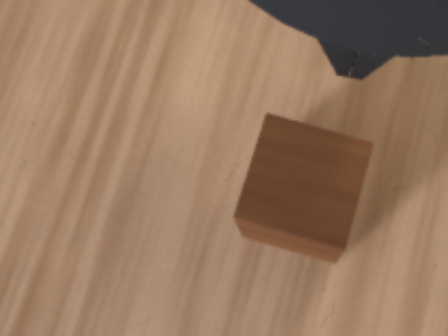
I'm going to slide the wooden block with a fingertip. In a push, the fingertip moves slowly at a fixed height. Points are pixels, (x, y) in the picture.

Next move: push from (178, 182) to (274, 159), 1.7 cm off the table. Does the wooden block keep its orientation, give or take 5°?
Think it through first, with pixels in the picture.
In the picture, it goes mostly right.
The center of mass is at (303, 193).
The push's line passes above the center of mass.
Pushing right, above the center of mass, turns it clockwise.
Answer: No
